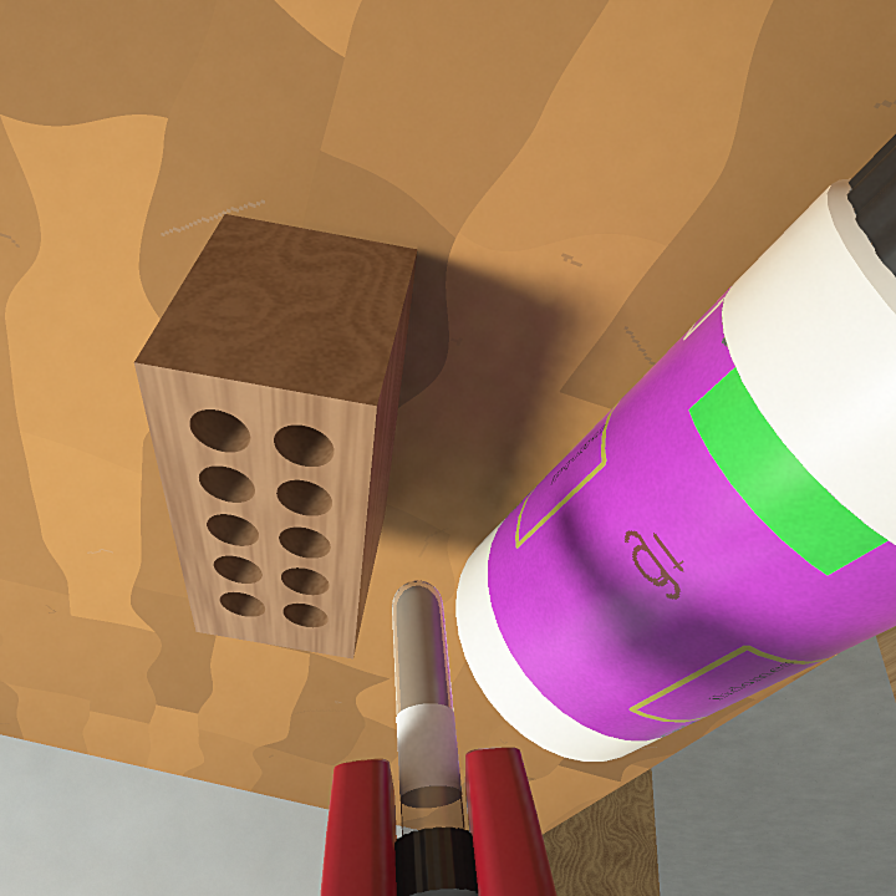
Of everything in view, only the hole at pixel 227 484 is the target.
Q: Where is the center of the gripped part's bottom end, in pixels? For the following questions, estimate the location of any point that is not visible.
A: [416, 585]

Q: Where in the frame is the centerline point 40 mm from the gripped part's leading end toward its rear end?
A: [434, 850]

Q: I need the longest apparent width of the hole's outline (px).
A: 58 px

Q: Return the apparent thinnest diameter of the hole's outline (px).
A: 33 px

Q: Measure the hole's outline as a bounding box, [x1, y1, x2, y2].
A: [198, 466, 255, 502]

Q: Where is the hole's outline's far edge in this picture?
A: [225, 501]

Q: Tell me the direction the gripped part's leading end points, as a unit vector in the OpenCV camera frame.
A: [-0.09, -0.72, 0.69]

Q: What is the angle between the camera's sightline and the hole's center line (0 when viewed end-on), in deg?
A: 54 degrees

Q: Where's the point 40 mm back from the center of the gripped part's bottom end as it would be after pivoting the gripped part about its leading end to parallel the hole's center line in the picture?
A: [371, 850]

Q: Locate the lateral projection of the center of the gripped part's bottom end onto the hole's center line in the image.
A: [198, 554]

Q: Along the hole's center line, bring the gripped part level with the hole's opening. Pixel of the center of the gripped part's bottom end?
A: [428, 512]

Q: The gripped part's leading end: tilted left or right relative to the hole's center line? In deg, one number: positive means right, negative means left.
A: -11

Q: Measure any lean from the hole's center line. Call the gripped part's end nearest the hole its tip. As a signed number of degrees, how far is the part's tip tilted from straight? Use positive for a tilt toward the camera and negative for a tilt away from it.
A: -4°

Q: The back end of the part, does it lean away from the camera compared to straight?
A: No

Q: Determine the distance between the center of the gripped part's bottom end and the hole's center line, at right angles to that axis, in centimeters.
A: 3.64 cm
